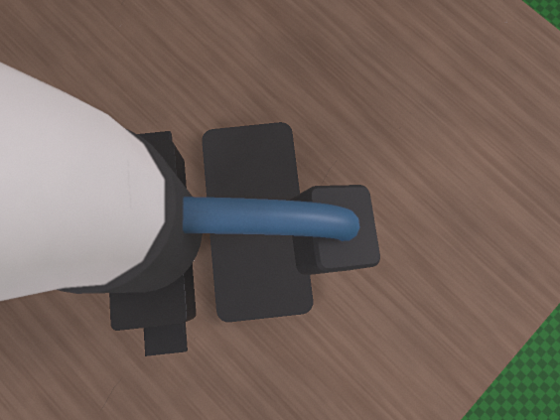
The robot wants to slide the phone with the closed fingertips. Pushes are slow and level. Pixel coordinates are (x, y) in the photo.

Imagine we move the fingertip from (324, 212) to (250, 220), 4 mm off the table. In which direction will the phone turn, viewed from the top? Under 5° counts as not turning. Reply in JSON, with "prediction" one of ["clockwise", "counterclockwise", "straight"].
{"prediction": "straight"}
